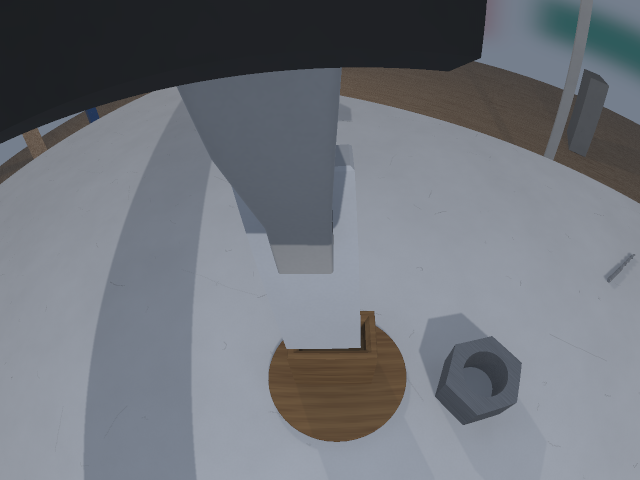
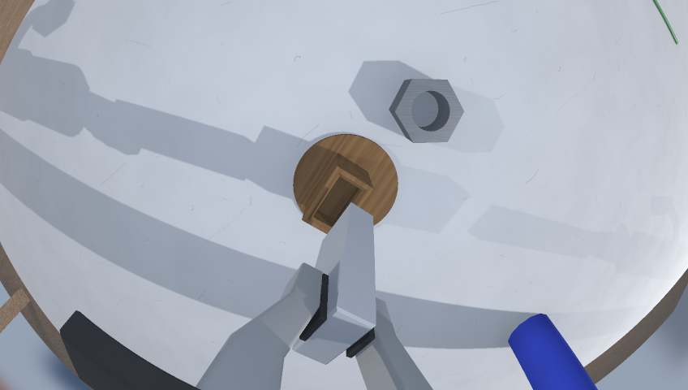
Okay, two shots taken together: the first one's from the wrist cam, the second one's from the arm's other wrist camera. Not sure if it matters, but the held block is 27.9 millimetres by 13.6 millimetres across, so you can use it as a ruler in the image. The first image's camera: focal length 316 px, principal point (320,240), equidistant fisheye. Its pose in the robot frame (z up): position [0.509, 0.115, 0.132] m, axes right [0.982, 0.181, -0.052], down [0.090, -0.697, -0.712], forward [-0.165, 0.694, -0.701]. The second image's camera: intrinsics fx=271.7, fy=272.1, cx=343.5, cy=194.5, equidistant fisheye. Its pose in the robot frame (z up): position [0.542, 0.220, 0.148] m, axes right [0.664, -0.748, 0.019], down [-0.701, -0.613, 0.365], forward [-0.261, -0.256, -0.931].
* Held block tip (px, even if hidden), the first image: (324,335)
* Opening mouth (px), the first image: (332,334)
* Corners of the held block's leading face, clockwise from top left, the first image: (292,323), (357,321), (358,347), (289,348)
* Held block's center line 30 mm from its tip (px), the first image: (314,284)
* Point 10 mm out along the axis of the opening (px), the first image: (332,322)
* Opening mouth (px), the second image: (336,205)
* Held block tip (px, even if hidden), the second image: (347,228)
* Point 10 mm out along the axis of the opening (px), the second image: (336,212)
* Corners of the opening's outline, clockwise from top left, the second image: (339,177), (362,191), (334,230), (312,218)
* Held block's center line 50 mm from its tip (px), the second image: (337,292)
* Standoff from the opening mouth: 14.5 mm
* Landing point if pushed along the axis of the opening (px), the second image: (346,216)
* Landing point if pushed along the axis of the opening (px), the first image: (325,350)

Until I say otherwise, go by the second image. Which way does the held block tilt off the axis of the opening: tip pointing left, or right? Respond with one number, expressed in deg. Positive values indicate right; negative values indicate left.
6

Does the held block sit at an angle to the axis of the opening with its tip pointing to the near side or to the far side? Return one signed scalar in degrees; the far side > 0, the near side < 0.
0

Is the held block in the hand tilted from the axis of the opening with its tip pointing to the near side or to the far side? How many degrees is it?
0°

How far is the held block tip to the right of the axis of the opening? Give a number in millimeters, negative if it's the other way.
5.2

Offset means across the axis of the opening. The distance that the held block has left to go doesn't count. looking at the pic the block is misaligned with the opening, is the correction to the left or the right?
to the left

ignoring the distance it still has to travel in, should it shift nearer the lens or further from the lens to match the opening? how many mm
nearer the lens, 7.1 mm

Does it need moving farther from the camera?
No.

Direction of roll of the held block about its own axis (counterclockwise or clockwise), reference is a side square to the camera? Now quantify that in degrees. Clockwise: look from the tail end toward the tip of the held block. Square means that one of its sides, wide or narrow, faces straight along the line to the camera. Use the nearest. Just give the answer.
Clockwise, 27°

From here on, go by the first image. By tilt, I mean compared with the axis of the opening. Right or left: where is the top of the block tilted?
left

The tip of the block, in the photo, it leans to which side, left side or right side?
right
